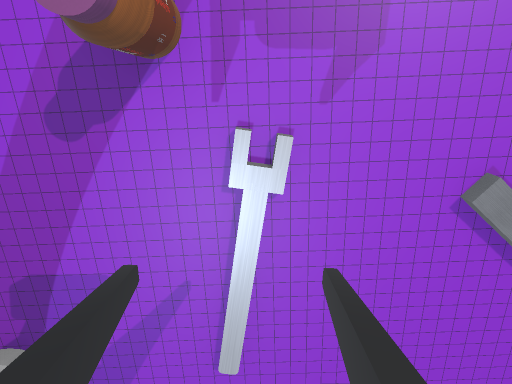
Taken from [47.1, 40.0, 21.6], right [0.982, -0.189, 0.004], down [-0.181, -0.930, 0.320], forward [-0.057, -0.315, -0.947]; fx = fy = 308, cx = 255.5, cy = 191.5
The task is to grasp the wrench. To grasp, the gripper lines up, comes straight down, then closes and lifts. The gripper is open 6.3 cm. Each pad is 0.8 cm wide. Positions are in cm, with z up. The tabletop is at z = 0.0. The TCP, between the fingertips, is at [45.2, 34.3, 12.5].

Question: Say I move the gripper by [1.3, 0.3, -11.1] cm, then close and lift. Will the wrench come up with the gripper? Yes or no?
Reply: No

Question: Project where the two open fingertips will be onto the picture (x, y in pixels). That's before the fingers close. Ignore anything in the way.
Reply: [214, 172] and [307, 174]

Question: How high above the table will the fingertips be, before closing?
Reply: 1.4 cm

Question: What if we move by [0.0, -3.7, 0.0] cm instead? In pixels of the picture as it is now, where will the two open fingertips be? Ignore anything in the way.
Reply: [168, 355] and [334, 358]

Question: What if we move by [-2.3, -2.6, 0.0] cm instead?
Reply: [99, 342] and [268, 345]

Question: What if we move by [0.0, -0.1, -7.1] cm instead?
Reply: [184, 201] and [296, 203]

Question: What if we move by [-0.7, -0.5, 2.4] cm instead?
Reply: [88, 340] and [317, 343]
